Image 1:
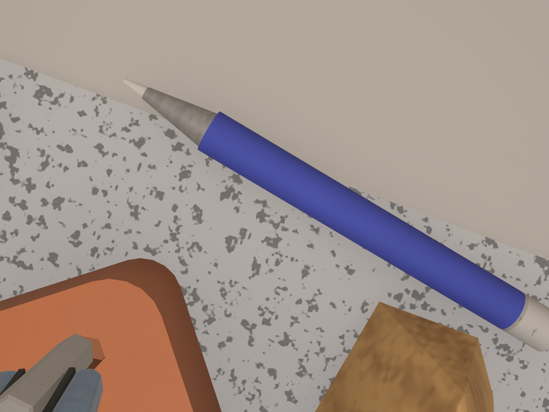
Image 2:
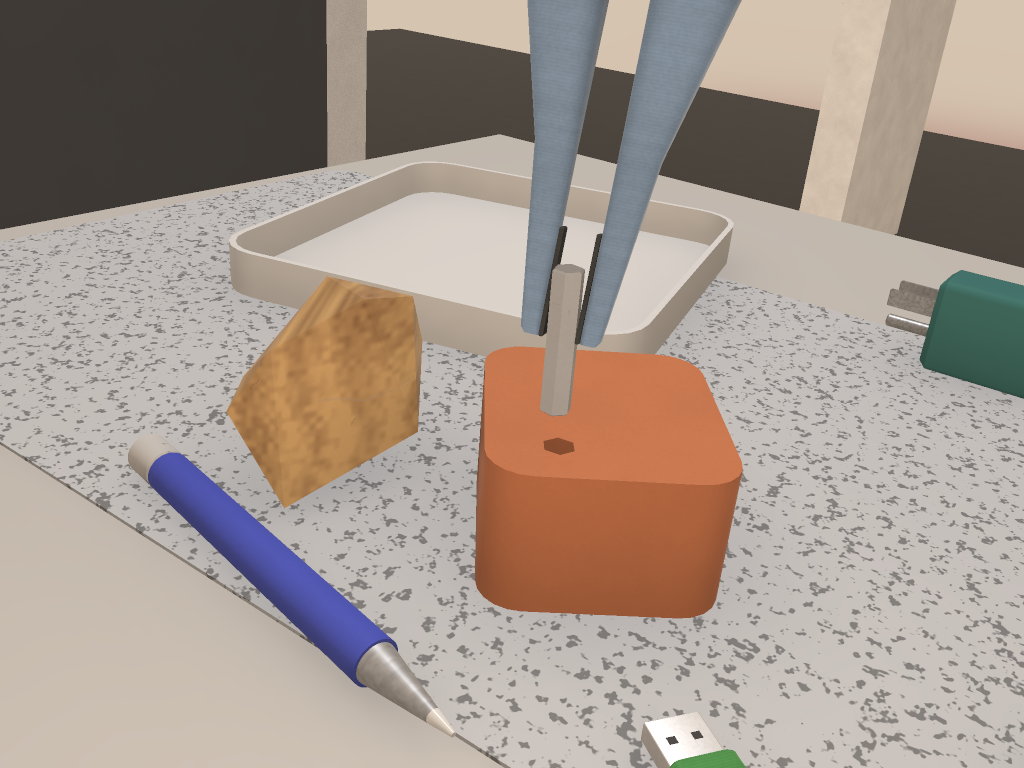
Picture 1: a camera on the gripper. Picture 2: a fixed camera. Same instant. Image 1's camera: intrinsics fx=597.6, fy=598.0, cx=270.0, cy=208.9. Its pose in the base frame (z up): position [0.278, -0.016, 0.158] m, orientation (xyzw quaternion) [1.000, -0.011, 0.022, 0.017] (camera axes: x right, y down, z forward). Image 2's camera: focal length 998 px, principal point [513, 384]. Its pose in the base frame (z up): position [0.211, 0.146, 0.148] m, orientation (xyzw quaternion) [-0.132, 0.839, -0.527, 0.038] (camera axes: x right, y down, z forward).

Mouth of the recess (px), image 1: [85, 353]
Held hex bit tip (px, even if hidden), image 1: [76, 351]
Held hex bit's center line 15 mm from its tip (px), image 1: [51, 377]
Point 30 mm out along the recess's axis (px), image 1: [33, 407]
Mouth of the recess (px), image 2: [558, 446]
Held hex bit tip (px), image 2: [555, 410]
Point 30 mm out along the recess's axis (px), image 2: [572, 323]
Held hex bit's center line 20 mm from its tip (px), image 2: [563, 325]
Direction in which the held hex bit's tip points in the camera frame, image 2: [-0.07, 0.90, 0.43]
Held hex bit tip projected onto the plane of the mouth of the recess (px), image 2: [550, 451]
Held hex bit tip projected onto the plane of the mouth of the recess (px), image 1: [90, 337]
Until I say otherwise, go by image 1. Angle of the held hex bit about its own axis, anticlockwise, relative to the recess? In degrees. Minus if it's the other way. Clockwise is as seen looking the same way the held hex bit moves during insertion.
-16
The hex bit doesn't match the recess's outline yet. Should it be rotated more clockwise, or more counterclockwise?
It should be rotated more counterclockwise.
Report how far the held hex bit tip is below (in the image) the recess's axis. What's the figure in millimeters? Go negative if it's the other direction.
-3
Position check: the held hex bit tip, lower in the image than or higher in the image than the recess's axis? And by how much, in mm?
Higher, 3 mm
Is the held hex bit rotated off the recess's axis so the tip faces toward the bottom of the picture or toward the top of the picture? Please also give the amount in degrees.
Up, 1 deg
